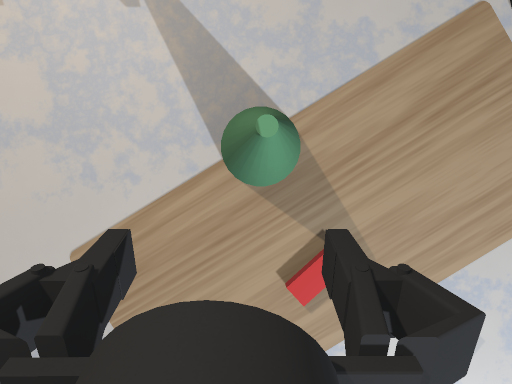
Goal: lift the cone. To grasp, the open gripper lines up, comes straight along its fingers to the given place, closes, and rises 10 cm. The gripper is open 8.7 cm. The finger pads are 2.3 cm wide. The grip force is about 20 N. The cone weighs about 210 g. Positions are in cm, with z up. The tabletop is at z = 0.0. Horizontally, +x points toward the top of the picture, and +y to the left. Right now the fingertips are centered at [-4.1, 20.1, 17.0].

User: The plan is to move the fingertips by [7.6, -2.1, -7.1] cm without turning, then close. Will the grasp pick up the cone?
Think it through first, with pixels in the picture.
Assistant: Open fingertips: [200, 113] and [332, 114]
Their height above the table: 9.9 cm
Way in: clear.
The fingers overlap it by 3.4 cm from their tips.
Width at the pads: 2.9 cm
Once gripped, the pads press on it about 15° from head-on.
Weight: about 210 g
Center of mass: [262, 142]
The pads can hold that.
Answer: Yes

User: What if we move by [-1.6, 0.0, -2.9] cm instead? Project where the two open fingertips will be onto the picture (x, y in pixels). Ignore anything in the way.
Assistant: [152, 269] and [312, 269]

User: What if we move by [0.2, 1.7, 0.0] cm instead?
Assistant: [96, 246] and [287, 246]
